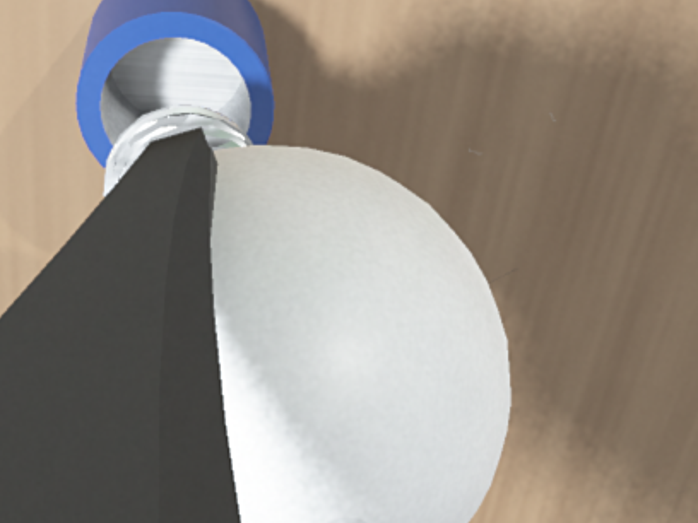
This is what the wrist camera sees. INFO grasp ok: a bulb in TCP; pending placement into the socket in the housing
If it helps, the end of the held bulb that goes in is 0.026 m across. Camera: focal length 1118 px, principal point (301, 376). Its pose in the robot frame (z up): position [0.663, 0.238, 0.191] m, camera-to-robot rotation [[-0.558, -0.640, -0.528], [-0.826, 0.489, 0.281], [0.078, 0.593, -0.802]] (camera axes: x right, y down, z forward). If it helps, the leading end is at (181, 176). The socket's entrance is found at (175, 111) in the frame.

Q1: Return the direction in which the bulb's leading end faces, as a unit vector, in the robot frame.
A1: [0.10, 0.16, -0.98]
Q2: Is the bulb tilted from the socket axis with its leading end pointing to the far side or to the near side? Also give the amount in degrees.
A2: 1° to the far side
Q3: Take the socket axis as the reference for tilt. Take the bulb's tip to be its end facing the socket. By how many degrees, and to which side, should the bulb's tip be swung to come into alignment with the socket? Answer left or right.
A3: 11 degrees, right
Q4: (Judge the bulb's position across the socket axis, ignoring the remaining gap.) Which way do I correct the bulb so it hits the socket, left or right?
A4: left
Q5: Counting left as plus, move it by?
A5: 1.1 mm
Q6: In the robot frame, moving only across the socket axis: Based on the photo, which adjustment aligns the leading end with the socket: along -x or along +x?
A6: +x
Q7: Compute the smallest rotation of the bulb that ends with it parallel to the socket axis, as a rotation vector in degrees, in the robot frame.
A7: [-9, 6, 0]
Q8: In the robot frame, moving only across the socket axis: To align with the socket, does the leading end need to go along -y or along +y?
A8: +y
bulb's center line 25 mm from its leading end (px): (212, 250)
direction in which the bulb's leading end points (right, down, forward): [-0.26, -0.57, 0.78]
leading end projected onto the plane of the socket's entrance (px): (182, 113)
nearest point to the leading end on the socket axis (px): (174, 174)
